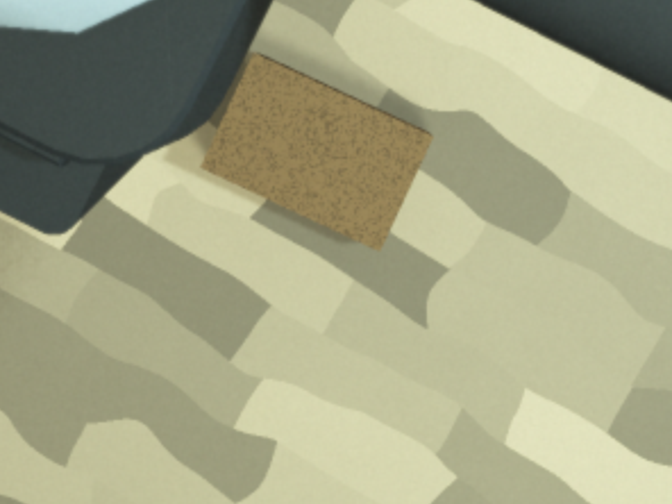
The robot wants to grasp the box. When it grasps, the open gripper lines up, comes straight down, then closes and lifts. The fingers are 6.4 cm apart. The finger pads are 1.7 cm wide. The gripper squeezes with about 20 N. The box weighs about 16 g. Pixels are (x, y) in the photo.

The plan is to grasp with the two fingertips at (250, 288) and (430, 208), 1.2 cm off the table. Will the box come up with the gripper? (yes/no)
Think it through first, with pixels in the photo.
Way in: clear.
The fingers overlap it by 1.4 cm from their tips.
They meet a corner or a slope.
That's too steep for friction to hold.
Answer: no
